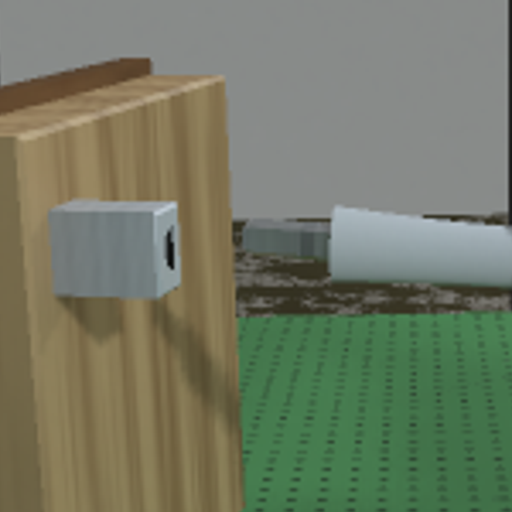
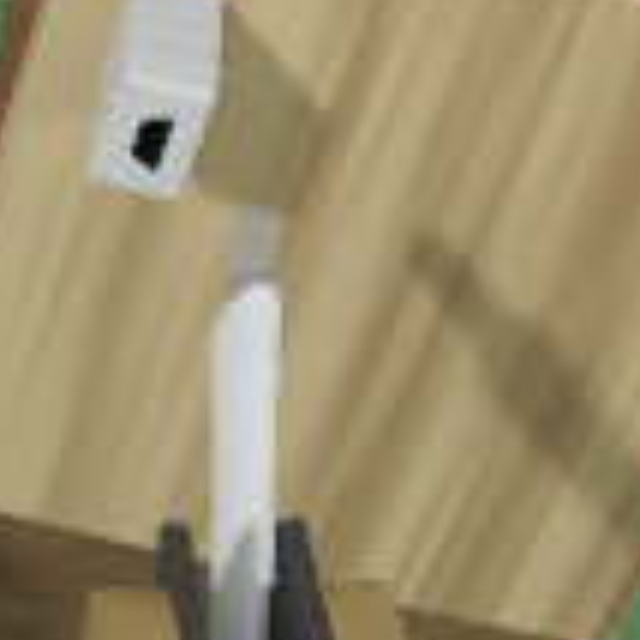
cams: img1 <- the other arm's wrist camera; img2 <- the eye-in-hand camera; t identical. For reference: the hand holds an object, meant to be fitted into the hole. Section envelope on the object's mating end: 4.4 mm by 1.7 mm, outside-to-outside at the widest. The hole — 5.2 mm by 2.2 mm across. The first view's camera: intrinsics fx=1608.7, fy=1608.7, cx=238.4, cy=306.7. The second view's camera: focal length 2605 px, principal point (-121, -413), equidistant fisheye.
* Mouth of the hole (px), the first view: (169, 250)
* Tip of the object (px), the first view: (244, 237)
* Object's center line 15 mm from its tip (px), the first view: (371, 247)
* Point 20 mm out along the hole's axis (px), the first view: (339, 254)
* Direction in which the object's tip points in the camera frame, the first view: [-0.96, -0.08, 0.27]
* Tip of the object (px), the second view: (247, 221)
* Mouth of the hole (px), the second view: (150, 141)
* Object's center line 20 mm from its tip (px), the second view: (244, 432)
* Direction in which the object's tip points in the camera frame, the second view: [0.12, -0.48, 0.87]
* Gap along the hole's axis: 6.4 mm
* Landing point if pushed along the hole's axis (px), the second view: (250, 165)
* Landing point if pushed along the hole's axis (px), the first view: (193, 236)
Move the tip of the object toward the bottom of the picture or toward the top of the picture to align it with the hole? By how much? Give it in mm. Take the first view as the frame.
1.7 mm down
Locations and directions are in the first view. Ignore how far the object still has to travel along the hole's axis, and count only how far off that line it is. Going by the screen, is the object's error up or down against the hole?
The error is up on the screen.
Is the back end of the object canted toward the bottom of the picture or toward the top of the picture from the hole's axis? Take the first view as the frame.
Down
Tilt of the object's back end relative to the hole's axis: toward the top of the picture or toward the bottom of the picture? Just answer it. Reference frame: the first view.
Down
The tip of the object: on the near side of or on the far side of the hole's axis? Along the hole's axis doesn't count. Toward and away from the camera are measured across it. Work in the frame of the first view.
Far side
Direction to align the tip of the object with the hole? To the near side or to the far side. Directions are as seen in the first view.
Near side
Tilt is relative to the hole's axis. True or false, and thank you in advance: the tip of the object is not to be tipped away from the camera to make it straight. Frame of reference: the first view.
False
